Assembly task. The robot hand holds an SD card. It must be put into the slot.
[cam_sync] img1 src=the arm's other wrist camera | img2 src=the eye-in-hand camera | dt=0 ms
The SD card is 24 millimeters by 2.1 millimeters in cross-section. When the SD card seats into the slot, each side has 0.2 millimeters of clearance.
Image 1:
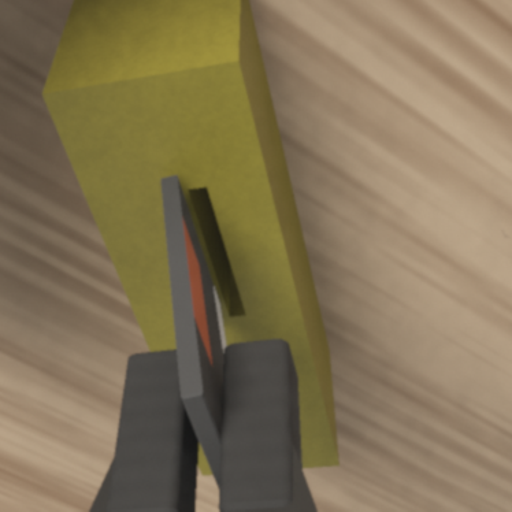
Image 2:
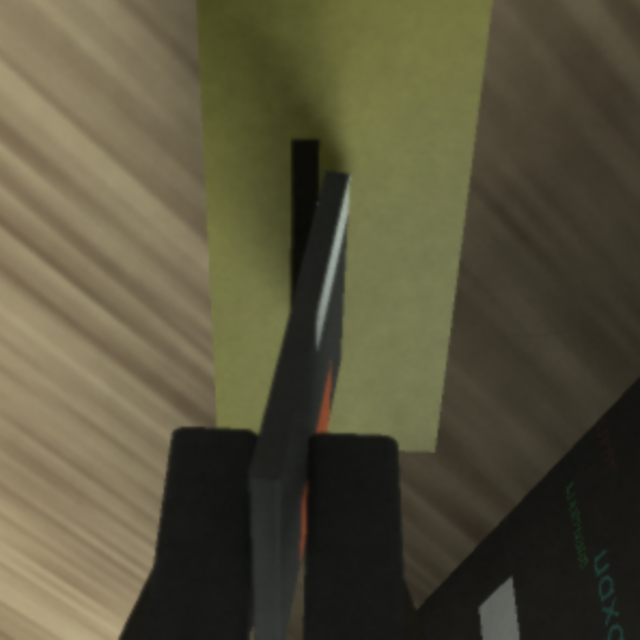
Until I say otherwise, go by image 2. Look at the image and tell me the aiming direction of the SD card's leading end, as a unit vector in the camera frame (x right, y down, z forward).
[0.22, -0.59, 0.78]

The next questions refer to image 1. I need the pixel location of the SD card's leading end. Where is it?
(191, 244)

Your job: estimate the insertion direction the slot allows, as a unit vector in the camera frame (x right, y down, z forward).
[0.07, -0.60, 0.79]

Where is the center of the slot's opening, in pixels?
(218, 256)

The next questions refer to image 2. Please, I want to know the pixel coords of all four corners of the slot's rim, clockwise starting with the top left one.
(291, 138), (319, 139), (314, 335), (289, 334)

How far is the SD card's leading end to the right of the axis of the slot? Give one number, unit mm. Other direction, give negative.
2.9

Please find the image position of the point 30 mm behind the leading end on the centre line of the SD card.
(270, 555)

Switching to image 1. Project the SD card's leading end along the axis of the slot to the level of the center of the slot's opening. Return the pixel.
(192, 242)

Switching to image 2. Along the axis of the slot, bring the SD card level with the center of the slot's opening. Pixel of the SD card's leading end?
(334, 268)

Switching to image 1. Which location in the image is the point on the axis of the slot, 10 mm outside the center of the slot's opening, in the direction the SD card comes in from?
(216, 316)

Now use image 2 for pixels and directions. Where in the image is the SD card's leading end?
(334, 270)

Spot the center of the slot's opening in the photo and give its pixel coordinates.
(303, 243)

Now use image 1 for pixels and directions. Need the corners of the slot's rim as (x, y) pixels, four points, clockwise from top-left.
(187, 189), (206, 186), (246, 315), (229, 317)

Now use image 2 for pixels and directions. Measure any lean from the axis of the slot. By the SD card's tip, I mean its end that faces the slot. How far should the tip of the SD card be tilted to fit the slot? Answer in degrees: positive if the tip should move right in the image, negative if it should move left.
-9°

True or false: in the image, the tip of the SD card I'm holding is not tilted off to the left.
True

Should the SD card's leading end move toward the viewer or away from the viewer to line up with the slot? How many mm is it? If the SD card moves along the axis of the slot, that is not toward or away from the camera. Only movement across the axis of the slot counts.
Toward, 3.0 mm

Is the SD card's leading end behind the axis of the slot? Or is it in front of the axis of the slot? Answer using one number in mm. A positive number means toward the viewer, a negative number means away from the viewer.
-3.0

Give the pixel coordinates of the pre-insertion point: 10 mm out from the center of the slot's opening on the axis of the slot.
(300, 324)

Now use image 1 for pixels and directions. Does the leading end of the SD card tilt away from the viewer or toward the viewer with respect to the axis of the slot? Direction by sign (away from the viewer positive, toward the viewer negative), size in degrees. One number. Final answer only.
2

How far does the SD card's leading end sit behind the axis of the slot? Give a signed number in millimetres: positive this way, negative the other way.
-2.1

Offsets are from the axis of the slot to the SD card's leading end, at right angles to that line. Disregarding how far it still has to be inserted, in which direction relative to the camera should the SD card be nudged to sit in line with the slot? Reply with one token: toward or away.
away
